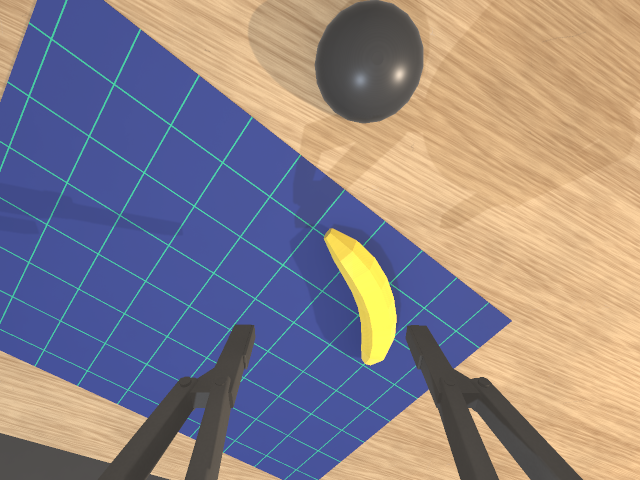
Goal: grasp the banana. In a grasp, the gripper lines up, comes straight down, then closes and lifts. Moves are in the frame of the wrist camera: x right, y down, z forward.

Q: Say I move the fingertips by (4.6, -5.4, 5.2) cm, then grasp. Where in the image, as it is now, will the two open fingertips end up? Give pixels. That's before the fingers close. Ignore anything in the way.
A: (333, 236) and (449, 237)

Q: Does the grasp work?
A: No.

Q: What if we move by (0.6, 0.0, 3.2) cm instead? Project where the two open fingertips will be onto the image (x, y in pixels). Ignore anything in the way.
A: (274, 316) and (401, 317)

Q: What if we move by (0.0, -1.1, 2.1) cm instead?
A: (262, 303) and (396, 304)
